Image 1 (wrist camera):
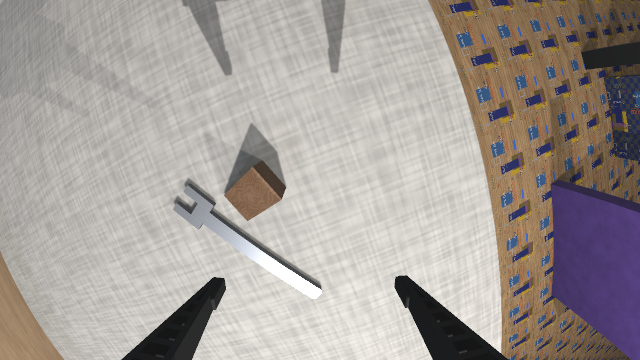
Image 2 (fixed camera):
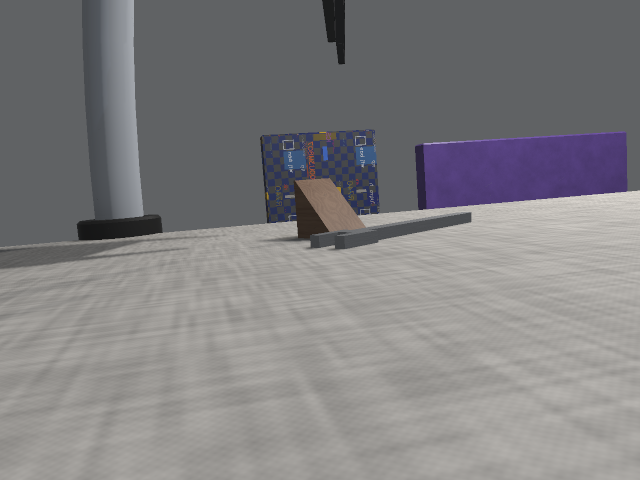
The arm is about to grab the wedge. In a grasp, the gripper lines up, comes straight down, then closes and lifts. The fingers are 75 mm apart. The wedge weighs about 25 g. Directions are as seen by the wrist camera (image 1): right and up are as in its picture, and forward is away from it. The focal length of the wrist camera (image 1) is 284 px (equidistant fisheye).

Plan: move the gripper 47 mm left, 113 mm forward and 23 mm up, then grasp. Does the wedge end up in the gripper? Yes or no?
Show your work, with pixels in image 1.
Open fingertips: [215, 206] and [303, 206]
Their height above the table: 31 mm
Way in: clear.
The fingers overlap it by 6 mm from their tips.
They meet a corner or a slope.
That's too steep for friction to hold.
Answer: No

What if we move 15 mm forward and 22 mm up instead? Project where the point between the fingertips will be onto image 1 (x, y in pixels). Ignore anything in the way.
[310, 230]

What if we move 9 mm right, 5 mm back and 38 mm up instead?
[332, 198]

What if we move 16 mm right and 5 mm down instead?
[346, 295]

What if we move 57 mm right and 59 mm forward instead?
[400, 249]

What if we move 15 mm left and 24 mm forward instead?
[283, 268]

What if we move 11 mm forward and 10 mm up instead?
[310, 256]

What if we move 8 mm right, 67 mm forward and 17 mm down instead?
[325, 273]

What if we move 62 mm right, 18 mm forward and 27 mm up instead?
[433, 217]
